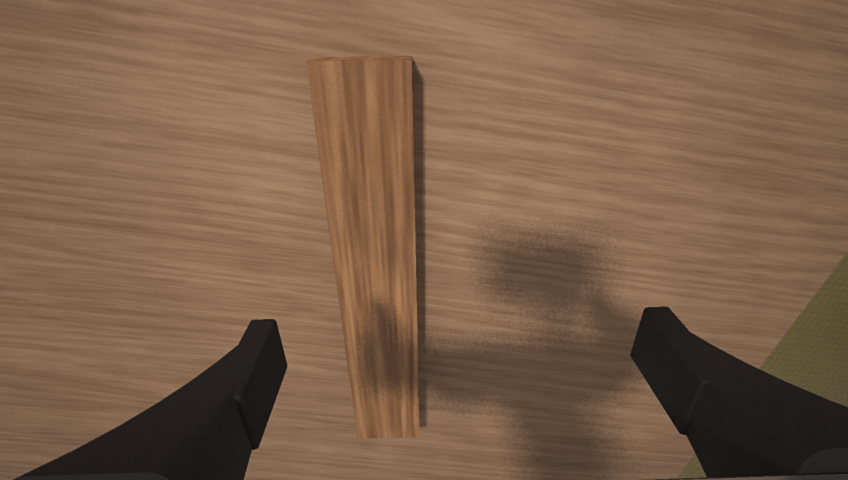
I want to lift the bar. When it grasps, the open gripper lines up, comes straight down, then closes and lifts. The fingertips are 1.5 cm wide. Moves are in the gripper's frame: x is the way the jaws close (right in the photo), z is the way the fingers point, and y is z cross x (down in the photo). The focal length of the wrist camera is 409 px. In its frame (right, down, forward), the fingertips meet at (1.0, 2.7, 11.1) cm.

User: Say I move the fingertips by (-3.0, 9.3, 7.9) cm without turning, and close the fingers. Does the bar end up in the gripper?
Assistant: Yes.

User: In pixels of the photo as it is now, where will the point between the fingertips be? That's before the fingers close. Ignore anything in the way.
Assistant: (387, 368)
